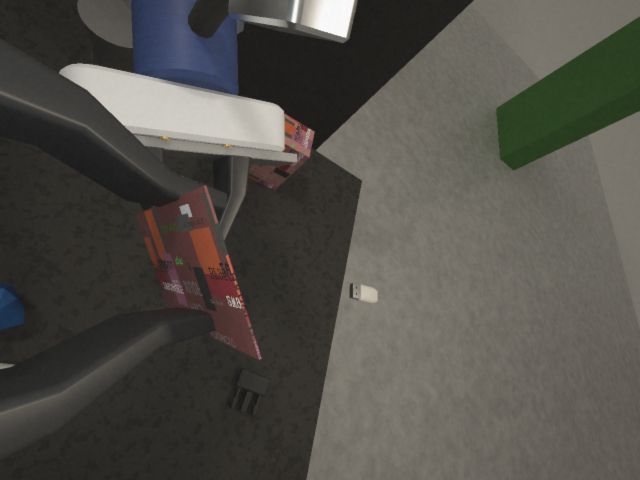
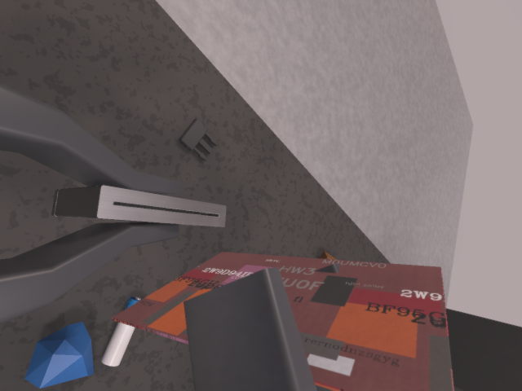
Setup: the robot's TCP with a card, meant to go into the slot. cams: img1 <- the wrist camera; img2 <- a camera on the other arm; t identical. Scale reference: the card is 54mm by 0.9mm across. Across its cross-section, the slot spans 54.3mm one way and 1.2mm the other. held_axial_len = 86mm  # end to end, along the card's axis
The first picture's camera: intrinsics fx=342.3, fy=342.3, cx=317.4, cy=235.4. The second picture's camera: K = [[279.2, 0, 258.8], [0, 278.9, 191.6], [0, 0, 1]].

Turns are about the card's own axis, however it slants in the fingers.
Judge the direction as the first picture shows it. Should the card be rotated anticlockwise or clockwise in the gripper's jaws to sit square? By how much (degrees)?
clockwise, 22 deg
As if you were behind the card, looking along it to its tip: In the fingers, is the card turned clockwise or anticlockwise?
anticlockwise
